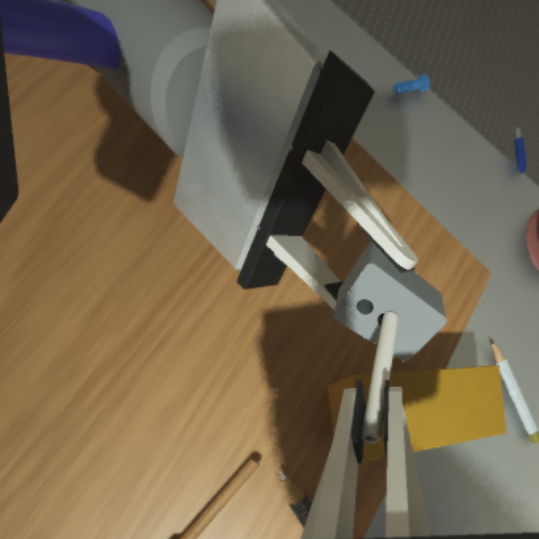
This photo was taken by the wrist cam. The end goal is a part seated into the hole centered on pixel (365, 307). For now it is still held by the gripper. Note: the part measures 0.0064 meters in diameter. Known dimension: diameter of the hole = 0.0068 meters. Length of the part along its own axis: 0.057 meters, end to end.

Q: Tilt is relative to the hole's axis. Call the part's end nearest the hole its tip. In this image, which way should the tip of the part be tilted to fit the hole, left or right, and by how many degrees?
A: Left, 5 degrees
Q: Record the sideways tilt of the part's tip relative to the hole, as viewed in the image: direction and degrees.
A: Right, 5°
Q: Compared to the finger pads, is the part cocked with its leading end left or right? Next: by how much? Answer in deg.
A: 7° right
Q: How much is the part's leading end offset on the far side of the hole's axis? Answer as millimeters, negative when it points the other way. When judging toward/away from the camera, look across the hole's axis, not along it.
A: 3.6
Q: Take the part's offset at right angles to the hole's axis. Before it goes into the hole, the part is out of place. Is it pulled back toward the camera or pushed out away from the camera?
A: Pushed out
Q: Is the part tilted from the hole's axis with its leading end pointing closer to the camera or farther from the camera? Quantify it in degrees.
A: 9° closer
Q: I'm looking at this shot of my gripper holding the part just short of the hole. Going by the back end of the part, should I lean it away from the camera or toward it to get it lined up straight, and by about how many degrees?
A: Toward the camera, 9°
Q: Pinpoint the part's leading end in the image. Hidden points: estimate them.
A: [390, 318]
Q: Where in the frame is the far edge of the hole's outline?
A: [364, 314]
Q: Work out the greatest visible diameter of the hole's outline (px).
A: 17
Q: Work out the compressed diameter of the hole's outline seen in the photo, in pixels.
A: 15
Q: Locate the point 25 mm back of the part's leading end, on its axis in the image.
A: [382, 363]
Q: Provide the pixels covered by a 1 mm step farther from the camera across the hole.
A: 2.3
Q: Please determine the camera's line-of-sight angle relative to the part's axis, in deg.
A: 41
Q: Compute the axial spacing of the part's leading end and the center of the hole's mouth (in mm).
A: 0.7
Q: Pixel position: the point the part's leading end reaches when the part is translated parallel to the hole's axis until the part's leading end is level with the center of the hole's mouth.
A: [390, 317]
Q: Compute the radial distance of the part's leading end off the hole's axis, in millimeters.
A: 11.2
